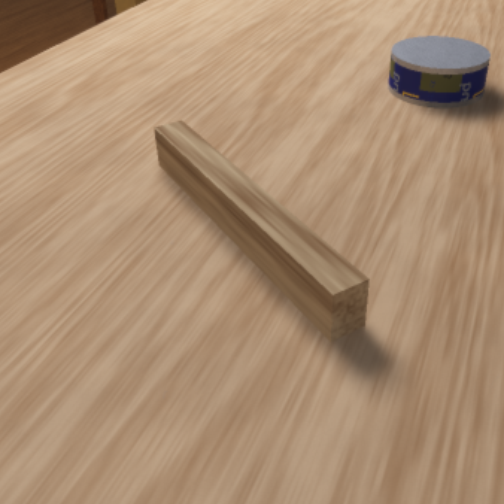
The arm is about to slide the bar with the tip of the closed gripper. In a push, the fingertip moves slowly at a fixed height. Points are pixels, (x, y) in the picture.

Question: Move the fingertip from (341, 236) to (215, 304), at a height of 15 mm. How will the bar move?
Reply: It slides, and turns clockwise by about 30° (seen from above).
